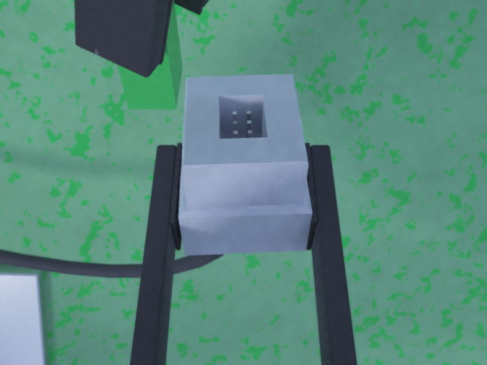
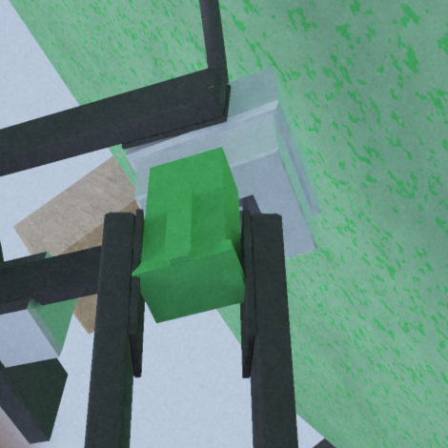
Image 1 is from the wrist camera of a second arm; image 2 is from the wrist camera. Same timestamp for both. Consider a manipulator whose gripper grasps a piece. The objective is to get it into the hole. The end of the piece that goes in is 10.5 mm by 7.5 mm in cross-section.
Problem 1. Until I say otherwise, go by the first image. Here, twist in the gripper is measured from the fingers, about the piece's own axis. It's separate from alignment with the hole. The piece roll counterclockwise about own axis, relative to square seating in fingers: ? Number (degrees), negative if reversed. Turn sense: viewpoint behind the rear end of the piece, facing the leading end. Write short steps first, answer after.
Across its leading end, its midline runs from [133, 89] to [179, 89]
Square in the fingers, that would run from [136, 84] to [177, 94]
So it's rolled about 19° counterclockwise
So: 19
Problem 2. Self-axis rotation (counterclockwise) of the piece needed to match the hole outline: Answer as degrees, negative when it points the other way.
4
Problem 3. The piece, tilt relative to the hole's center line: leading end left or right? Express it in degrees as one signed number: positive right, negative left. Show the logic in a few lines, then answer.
Leading end at [156, 89]
10 mm back along its center line: [147, 36]
If it were straight, that would be at [147, 35]
The difference has a component of 0.7 px left
At about 6.82 px/mm, that's 0.7 / 6.82 = 0.1 mm
Its rear end leans asin(0.1 / 10) = 1° that way, so its leading end points right
So: 1
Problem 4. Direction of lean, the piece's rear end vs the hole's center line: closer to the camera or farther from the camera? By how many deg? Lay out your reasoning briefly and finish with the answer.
Leading end at [156, 89]
10 mm back along its center line: [147, 36]
If it were straight, that would be at [147, 35]
The difference has a component of 0.2 px closer to the camera
At about 3.84 px/mm, that's 0.2 / 3.84 = 0.1 mm
Its rear end leans asin(0.1 / 10) = 1° that way, so its leading end points farther from the camera
So: Closer, 1°
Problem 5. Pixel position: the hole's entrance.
[242, 115]
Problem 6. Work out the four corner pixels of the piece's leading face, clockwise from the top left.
[138, 69], [182, 69], [176, 110], [128, 110]
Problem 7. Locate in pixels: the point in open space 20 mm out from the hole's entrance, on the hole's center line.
[241, 11]
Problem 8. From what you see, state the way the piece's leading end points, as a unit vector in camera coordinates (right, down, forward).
[0.01, 0.65, 0.76]
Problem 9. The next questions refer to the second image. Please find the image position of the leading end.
[194, 178]
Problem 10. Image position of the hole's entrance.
[228, 225]
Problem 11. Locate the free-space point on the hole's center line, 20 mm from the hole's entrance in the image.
[232, 311]
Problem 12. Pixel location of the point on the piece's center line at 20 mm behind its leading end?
[192, 267]
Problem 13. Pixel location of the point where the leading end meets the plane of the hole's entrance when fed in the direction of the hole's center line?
[194, 154]
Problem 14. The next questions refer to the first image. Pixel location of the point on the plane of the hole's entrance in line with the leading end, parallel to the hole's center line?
[161, 118]
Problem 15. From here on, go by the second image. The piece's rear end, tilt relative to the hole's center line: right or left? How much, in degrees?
0°
